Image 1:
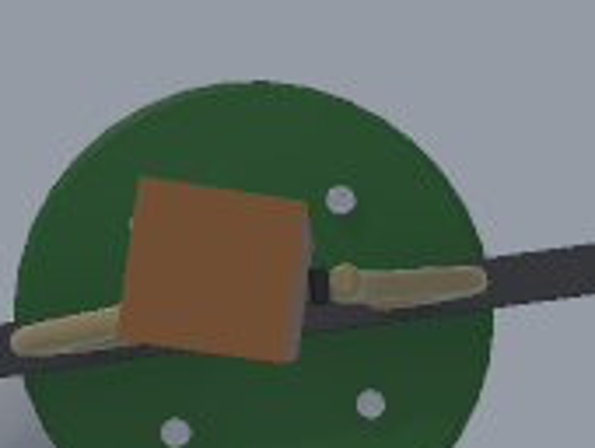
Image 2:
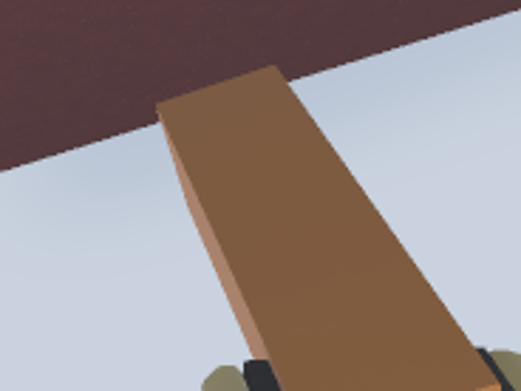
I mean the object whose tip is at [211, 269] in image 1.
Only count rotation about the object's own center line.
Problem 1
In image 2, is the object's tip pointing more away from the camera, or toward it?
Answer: Away
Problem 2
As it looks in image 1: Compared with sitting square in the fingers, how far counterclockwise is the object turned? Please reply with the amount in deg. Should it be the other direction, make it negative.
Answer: -16.3
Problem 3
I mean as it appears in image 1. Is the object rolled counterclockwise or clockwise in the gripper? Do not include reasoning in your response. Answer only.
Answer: Clockwise
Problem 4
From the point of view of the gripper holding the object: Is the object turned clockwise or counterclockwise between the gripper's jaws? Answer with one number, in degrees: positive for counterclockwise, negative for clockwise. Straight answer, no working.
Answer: 16.3
